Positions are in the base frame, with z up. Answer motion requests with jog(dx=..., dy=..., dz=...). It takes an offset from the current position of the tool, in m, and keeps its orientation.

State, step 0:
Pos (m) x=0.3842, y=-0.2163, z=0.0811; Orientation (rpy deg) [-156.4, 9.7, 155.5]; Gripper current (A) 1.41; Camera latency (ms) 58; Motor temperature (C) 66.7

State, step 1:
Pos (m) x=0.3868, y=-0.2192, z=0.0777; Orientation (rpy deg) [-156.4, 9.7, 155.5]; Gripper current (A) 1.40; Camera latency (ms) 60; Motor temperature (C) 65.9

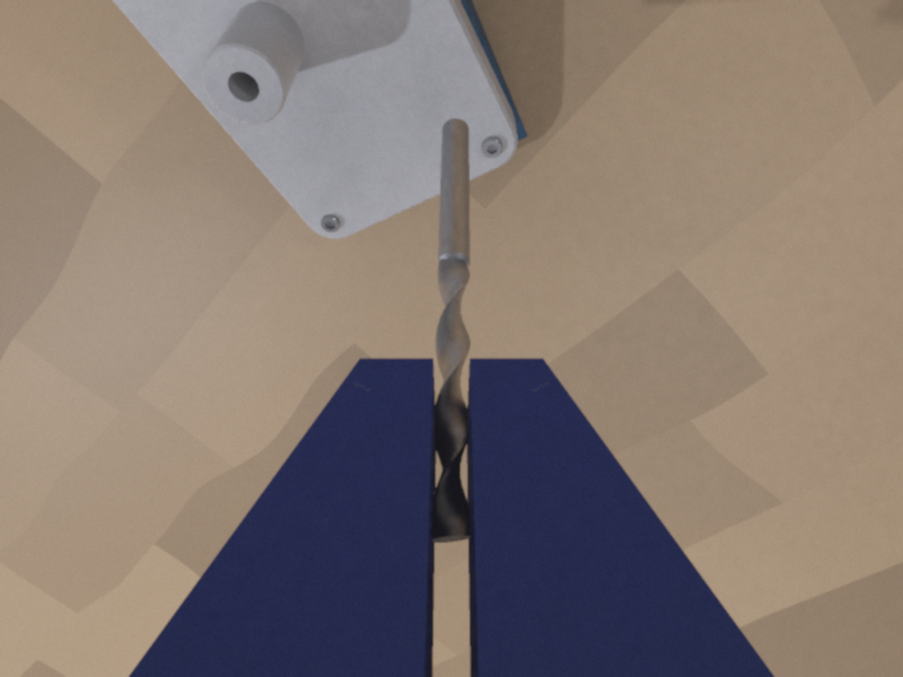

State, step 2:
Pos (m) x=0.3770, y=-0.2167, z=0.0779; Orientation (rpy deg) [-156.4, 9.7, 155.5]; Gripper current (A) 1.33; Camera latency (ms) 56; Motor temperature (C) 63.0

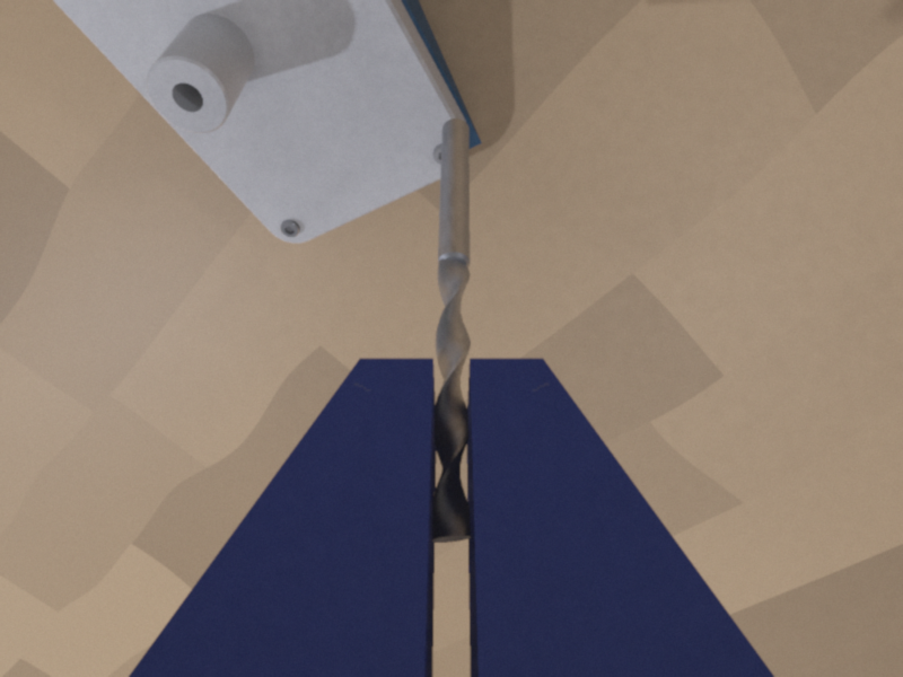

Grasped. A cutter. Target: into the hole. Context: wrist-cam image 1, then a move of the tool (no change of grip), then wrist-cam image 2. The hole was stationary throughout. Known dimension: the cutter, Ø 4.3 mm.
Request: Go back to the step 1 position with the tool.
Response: jog(dx=0.0098, dy=-0.0025, dz=-0.0002)

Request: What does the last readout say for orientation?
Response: [-156.4, 9.7, 155.5]
